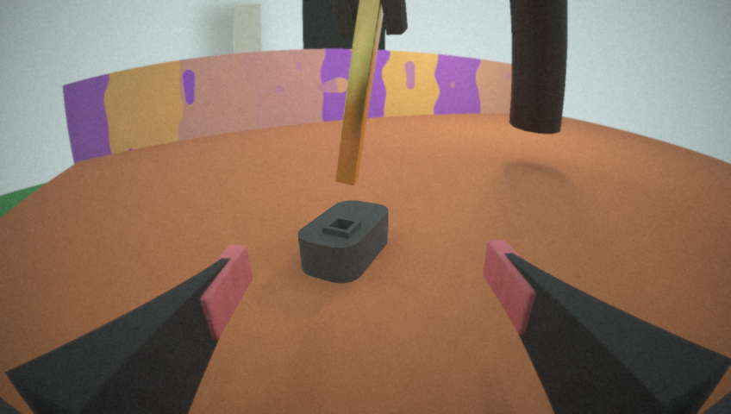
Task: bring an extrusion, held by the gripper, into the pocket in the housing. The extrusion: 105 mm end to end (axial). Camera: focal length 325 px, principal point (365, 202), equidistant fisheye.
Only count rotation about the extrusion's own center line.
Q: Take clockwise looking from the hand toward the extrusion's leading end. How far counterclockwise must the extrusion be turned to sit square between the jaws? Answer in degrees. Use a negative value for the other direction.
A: -11
